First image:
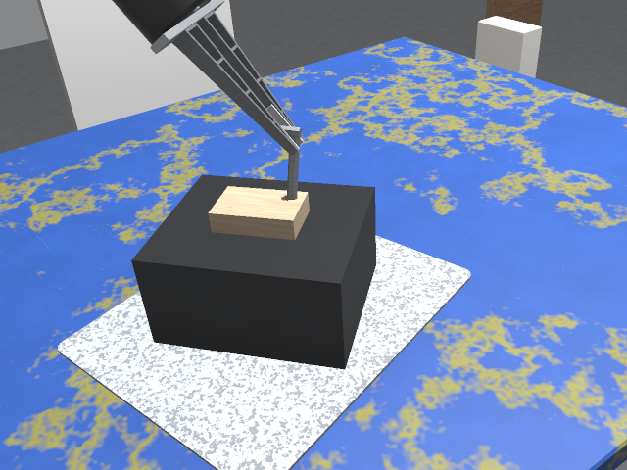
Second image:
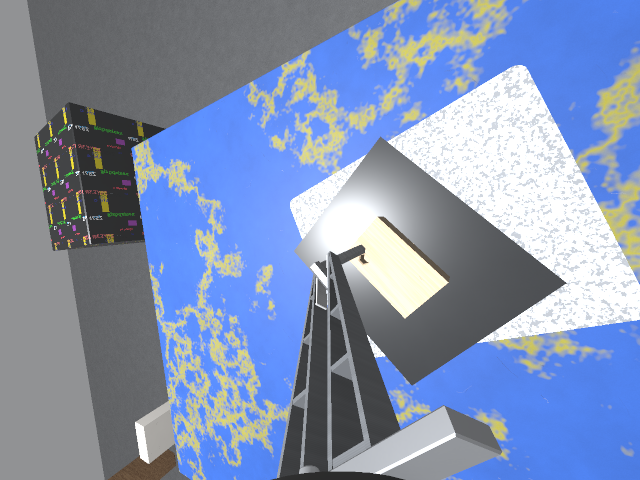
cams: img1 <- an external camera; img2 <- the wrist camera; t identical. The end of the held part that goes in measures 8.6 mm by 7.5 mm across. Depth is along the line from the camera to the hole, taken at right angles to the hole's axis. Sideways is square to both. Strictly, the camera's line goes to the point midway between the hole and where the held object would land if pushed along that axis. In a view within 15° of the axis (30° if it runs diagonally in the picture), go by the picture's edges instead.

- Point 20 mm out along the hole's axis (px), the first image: (283, 175)
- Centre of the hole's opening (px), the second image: (364, 259)
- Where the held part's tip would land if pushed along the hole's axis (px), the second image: (362, 248)
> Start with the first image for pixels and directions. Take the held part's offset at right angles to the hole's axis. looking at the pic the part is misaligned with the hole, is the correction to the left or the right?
to the left
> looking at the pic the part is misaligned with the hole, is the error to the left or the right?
to the right
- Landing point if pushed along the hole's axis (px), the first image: (292, 201)
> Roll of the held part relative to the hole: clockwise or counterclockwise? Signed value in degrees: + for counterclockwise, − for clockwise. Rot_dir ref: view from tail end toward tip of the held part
0
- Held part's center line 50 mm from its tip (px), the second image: (322, 267)
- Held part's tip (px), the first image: (291, 198)
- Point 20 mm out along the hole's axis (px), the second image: (355, 263)
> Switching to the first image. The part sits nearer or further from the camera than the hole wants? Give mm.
Nearer, 8 mm.
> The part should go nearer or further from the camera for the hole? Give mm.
Further, 8 mm.
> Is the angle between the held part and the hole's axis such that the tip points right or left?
Left
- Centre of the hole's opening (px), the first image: (286, 197)
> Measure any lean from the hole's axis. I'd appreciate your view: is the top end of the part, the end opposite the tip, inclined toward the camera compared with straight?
No
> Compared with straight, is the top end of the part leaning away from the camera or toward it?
Away
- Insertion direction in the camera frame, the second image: [0.50, -0.10, 0.86]
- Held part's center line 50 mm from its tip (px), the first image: (294, 137)
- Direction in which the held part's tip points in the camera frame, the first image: [-0.05, 0.94, 0.35]
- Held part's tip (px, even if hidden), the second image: (361, 249)
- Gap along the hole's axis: 3 mm
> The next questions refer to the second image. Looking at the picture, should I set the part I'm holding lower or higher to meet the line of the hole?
lower
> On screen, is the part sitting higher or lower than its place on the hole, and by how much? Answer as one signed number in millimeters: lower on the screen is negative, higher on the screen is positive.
+9 mm
